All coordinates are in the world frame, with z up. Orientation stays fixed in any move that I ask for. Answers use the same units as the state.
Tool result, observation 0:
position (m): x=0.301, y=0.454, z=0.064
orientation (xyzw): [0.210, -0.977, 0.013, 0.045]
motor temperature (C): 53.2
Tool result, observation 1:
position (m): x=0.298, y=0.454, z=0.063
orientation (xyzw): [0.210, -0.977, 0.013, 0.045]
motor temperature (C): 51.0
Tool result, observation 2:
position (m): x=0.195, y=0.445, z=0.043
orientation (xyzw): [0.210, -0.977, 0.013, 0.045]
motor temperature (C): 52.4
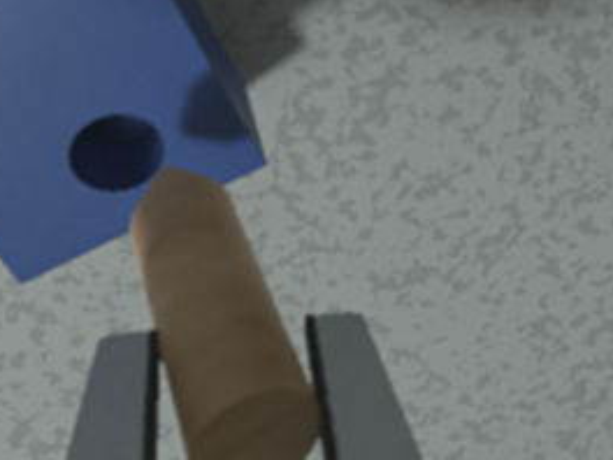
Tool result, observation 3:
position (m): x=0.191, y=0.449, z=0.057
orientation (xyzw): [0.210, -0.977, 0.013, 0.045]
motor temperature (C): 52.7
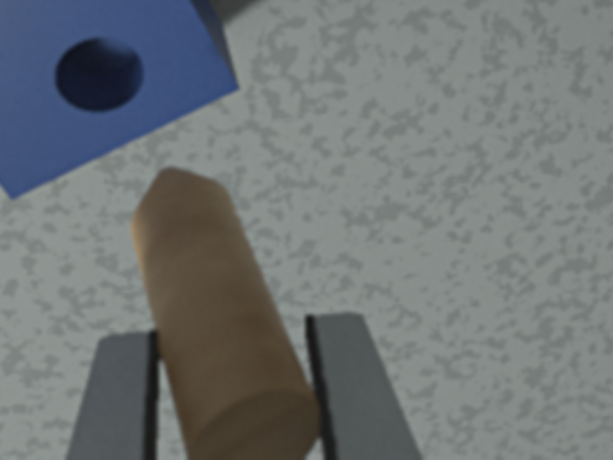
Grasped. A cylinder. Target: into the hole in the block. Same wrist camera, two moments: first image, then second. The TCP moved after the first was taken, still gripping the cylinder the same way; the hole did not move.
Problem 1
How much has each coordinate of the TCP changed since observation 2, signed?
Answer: x=-0.004, y=0.004, z=0.014
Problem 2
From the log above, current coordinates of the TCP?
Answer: x=0.191, y=0.449, z=0.057
